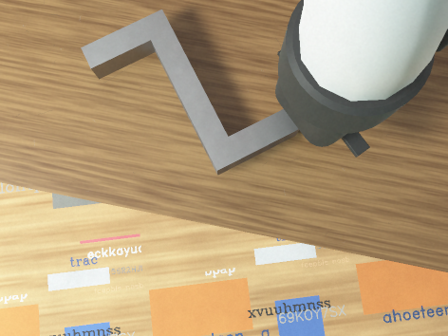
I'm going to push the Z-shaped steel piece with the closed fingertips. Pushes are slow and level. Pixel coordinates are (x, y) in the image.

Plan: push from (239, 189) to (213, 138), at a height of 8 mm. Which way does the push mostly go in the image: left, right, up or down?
up

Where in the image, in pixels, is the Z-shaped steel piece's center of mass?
(189, 92)

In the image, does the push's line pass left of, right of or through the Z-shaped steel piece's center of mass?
Through it

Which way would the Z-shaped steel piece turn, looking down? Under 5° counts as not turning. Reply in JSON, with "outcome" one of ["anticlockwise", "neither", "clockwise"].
{"outcome": "neither"}
